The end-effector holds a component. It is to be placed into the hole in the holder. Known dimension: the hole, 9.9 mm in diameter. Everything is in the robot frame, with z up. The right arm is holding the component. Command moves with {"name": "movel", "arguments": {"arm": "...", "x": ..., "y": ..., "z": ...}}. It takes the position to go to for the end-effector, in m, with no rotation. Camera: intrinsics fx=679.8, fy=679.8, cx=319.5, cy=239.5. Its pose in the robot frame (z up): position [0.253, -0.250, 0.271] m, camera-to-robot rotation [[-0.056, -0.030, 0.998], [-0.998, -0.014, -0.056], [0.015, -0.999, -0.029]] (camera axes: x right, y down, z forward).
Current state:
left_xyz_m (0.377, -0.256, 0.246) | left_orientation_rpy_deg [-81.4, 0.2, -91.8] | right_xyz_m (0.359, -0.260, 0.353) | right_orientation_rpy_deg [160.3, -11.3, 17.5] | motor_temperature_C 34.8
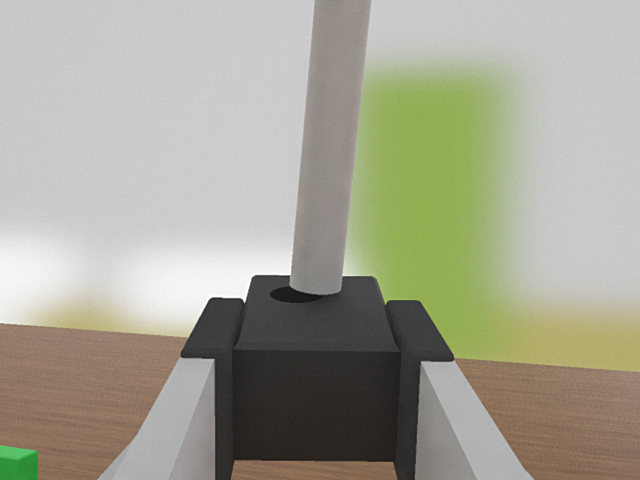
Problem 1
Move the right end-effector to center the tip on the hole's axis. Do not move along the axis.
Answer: {"name": "movel", "arguments": {"arm": "right", "x": 0.358, "y": -0.256, "z": 0.353}}

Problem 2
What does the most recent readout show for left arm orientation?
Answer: [-81.4, 0.2, -91.8]

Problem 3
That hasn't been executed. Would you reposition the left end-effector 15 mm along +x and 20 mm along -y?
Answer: {"name": "movel", "arguments": {"arm": "left", "x": 0.392, "y": -0.276, "z": 0.246}}
